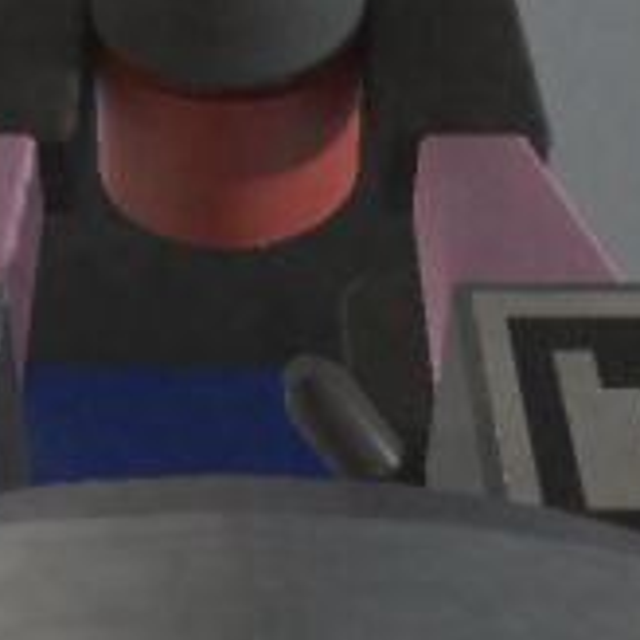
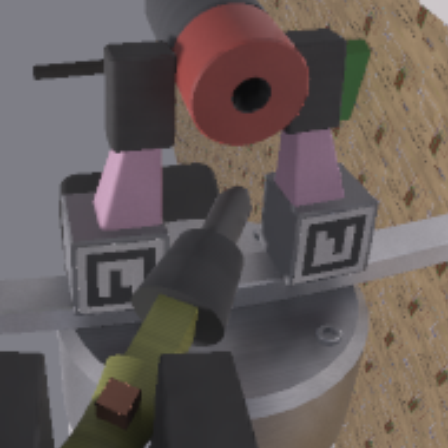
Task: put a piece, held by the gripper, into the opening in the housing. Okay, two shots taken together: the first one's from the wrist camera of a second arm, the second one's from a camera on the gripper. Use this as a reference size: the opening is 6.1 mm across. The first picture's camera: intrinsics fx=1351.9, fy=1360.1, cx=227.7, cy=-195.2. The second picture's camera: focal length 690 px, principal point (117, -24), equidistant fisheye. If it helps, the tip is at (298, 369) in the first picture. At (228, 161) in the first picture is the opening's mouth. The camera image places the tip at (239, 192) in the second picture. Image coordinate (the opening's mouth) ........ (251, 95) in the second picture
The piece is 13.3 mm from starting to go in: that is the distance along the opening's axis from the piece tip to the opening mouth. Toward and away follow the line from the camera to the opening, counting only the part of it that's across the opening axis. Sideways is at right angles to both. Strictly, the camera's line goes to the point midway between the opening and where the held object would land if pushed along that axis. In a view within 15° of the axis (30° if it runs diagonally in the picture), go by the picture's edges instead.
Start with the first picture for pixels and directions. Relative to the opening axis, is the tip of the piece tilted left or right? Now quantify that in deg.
Left, 35.8 degrees
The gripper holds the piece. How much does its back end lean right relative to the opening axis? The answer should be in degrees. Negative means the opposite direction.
+35.8
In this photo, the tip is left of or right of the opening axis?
Right
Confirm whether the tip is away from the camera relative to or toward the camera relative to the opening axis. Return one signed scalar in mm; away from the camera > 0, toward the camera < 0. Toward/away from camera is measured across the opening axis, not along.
-7.6
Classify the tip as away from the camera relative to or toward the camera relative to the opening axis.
Toward
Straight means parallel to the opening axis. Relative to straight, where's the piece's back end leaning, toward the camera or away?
It's leaning toward the camera.
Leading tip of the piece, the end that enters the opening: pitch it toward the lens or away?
Toward the lens
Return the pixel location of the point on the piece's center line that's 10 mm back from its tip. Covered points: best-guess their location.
(371, 462)
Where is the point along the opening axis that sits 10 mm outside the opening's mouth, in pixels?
(228, 262)
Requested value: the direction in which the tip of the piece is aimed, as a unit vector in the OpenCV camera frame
[-0.58, -0.79, -0.18]
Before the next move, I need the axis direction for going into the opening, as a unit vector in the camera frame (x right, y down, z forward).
[0.00, -0.91, -0.40]
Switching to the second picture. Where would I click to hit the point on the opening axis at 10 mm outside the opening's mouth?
(273, 132)
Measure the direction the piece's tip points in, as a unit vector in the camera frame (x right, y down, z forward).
[0.45, -0.47, 0.76]
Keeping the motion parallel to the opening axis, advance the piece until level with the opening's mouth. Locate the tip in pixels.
(214, 139)
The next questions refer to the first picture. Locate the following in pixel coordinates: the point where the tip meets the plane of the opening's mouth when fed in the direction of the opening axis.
(301, 230)
